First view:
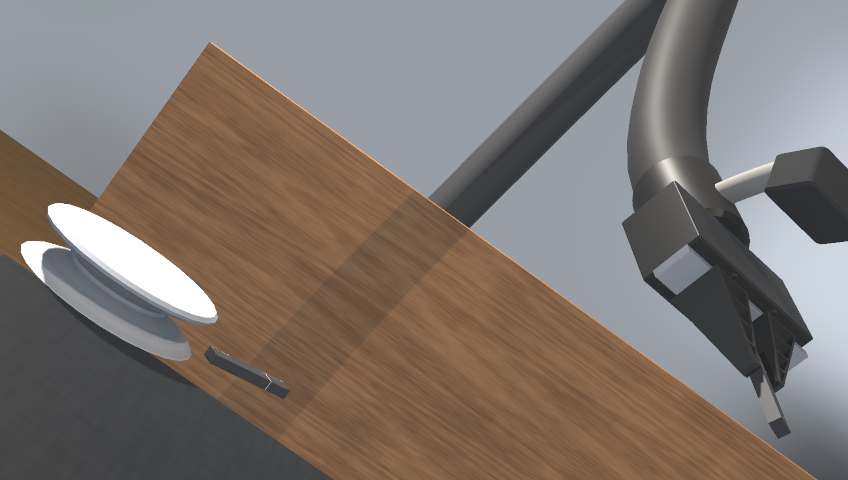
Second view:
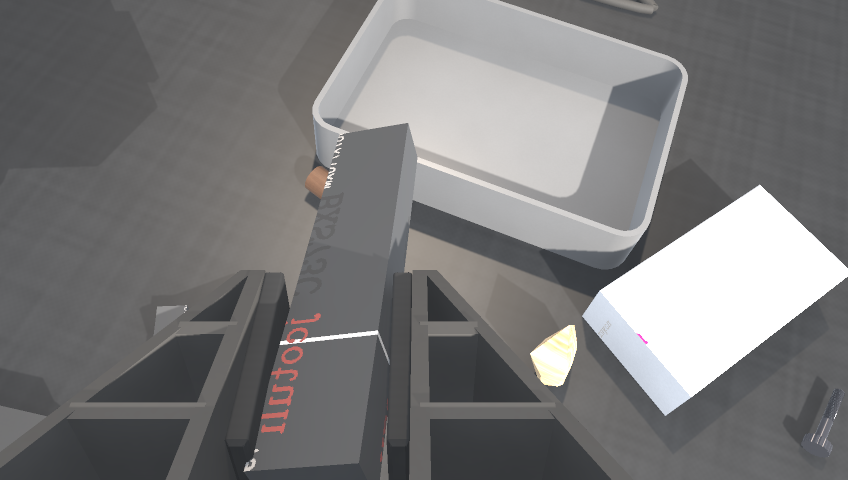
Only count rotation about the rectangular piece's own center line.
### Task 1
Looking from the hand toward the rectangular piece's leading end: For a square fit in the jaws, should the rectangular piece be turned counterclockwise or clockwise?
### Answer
Clockwise
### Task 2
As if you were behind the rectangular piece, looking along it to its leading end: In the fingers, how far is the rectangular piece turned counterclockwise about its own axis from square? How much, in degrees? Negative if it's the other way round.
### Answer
+13
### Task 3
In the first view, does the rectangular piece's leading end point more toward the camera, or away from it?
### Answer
Toward
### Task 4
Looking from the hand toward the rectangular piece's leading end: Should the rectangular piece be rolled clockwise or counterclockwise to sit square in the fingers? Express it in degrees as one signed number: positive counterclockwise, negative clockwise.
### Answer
-13
